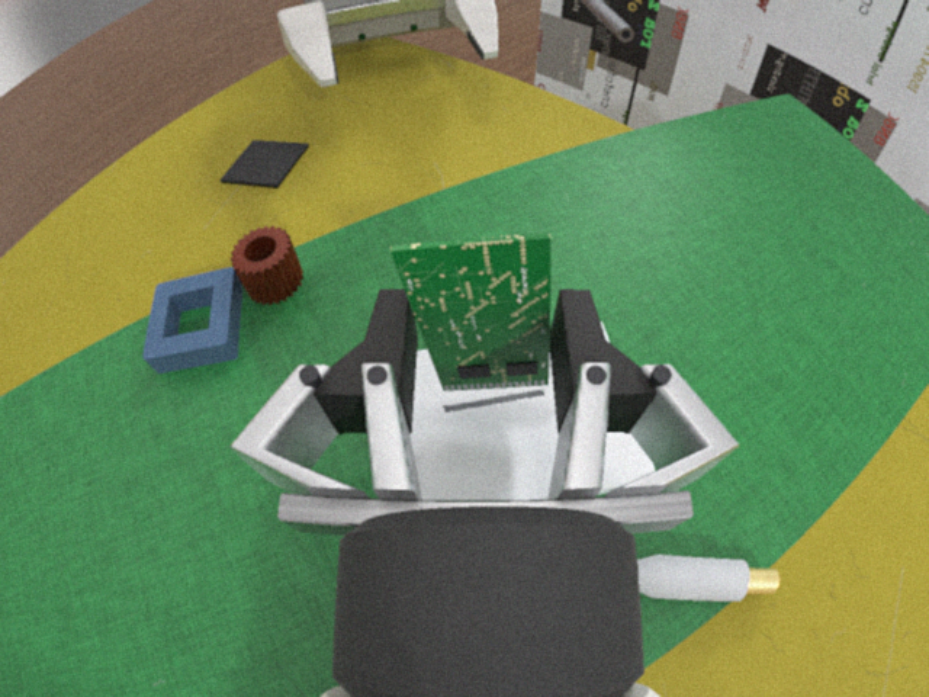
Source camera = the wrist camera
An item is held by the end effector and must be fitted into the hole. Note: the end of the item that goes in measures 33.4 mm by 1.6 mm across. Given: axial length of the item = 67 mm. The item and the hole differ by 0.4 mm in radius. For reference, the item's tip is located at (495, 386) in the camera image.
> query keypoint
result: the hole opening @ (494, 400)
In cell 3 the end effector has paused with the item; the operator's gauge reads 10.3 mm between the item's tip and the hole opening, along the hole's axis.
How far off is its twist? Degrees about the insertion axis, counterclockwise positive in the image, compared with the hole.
-11

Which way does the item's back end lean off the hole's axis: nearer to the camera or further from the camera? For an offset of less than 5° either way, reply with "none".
none

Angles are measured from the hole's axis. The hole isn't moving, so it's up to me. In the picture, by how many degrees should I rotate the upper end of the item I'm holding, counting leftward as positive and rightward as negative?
-7°
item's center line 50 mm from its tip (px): (478, 290)
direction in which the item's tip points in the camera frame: [0.12, 0.53, 0.84]
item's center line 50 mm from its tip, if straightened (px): (504, 288)
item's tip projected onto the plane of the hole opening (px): (494, 400)
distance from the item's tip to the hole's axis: 0.0 mm
